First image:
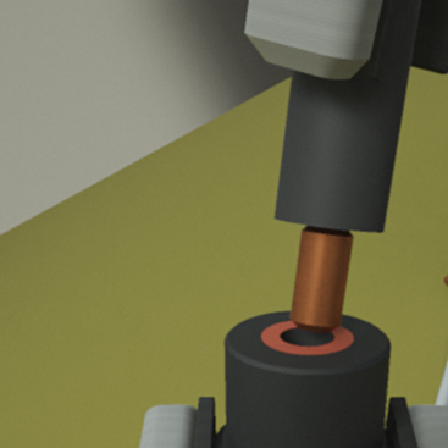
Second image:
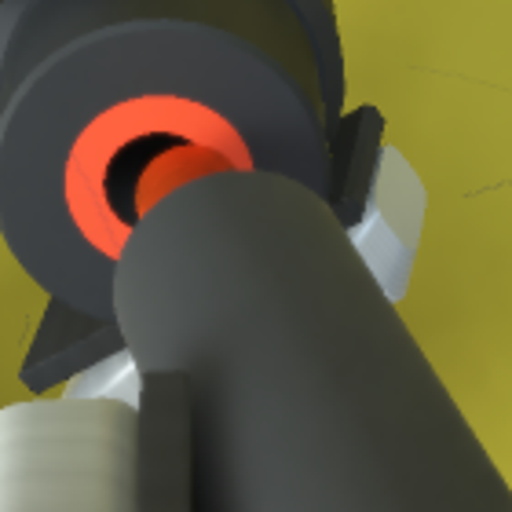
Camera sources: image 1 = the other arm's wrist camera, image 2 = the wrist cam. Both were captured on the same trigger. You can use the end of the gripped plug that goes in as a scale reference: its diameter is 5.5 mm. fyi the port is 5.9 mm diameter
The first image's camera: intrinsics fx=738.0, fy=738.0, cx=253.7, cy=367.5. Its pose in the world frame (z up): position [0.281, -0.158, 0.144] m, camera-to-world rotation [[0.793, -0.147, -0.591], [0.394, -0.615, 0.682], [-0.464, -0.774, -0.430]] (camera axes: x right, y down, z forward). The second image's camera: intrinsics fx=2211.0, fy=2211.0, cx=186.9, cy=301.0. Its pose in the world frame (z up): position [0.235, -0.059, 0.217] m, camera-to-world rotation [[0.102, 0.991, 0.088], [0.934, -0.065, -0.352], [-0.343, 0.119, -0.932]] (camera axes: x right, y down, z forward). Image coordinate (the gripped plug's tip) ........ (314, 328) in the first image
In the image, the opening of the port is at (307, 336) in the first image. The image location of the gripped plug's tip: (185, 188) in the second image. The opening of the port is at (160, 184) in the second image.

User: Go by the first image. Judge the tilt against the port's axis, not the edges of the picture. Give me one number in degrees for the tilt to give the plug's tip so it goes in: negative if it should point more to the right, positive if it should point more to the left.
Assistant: -6°
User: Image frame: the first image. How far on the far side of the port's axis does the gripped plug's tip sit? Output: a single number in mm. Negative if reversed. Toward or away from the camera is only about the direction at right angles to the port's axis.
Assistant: 1
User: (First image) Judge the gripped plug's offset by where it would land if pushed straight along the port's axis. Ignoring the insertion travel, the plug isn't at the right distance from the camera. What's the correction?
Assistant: Bring it closer to the camera.
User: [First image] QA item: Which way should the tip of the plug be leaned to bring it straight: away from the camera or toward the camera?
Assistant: The tip should be leaned 10° away from the camera.
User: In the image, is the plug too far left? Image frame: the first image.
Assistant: No
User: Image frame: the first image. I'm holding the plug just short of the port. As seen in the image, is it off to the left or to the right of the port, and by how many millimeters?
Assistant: To the right, 1 mm
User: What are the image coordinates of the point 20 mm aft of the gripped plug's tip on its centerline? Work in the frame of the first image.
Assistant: (341, 134)
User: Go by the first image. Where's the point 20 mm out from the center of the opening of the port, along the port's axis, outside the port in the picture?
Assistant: (313, 141)
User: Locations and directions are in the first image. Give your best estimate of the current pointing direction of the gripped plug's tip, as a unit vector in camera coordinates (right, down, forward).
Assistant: [-0.12, 0.96, 0.25]
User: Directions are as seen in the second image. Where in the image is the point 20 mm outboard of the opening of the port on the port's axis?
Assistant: (154, 373)
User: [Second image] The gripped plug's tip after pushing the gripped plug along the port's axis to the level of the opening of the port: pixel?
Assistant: (185, 183)
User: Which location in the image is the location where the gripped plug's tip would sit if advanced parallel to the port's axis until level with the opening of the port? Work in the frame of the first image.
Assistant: (313, 333)
